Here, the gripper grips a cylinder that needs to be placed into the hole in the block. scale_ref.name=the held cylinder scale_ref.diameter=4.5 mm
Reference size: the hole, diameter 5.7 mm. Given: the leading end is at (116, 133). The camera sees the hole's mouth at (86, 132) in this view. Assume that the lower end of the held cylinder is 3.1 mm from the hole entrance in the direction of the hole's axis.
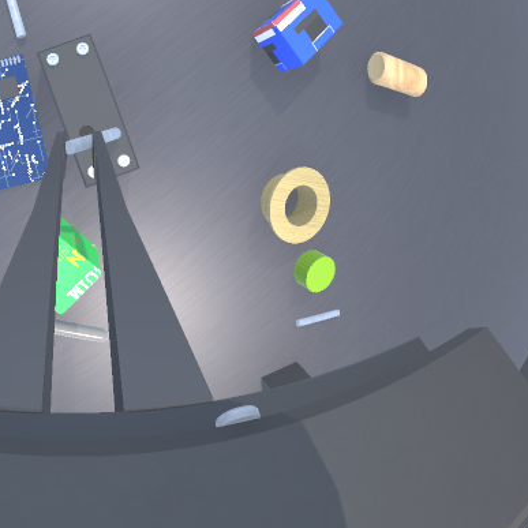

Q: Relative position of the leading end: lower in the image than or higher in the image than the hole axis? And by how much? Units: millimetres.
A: Lower, 0.2 mm
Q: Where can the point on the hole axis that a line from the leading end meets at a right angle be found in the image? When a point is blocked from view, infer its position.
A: (86, 132)
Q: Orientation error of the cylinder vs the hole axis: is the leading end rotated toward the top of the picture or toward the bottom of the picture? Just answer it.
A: Up
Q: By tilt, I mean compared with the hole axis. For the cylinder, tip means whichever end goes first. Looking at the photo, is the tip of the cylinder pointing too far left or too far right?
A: It's pointing too far right.
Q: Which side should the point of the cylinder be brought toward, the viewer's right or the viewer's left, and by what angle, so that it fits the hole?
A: The viewer's left, 33°
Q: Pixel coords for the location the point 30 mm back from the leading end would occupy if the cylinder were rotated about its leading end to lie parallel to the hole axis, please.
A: (125, 132)
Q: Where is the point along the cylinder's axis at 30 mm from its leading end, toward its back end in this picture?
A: (74, 146)
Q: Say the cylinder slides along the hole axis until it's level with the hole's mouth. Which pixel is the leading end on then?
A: (115, 133)
